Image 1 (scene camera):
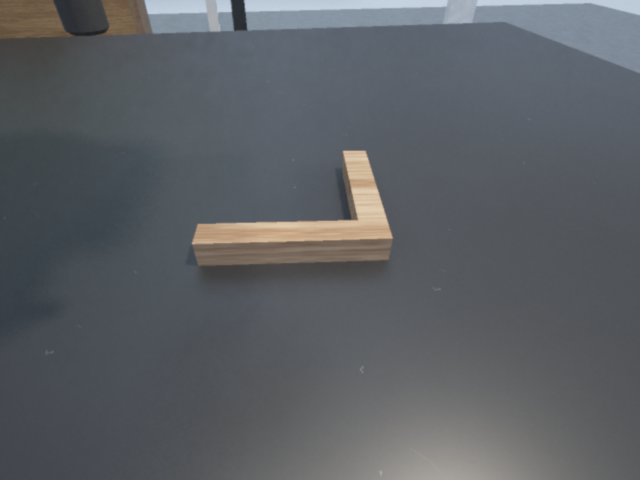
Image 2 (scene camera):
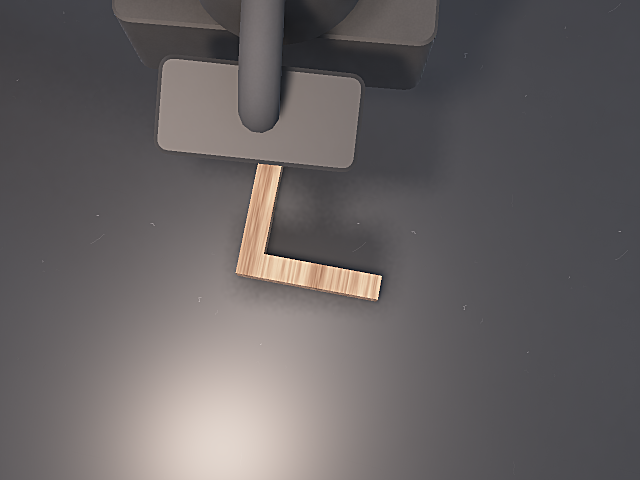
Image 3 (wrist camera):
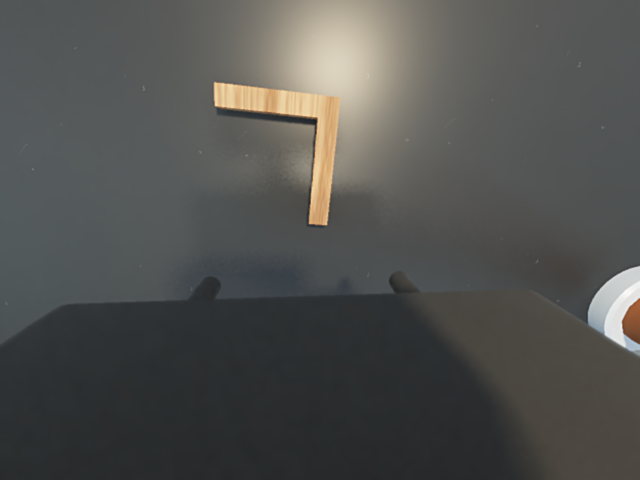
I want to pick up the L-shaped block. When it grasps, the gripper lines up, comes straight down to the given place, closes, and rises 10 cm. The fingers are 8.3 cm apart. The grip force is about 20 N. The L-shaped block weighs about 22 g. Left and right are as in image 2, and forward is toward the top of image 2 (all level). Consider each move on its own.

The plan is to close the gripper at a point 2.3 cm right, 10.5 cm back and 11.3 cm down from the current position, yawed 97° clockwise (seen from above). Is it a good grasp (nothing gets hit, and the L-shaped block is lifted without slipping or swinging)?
No

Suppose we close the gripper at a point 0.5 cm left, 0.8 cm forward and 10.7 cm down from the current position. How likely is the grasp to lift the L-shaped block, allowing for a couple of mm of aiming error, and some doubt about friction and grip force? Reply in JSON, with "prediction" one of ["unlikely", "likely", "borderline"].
{"prediction": "unlikely"}

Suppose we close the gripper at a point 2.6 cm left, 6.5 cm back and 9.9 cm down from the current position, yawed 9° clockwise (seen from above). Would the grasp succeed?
Yes
